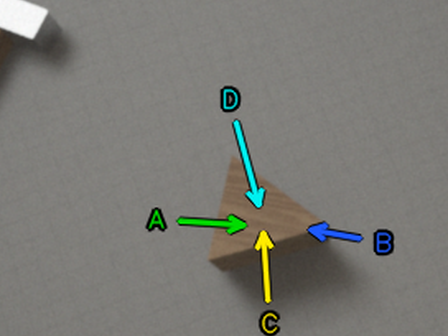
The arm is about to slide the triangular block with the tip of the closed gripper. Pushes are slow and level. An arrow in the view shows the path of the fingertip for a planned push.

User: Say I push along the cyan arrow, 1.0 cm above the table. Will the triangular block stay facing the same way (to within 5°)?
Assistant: No
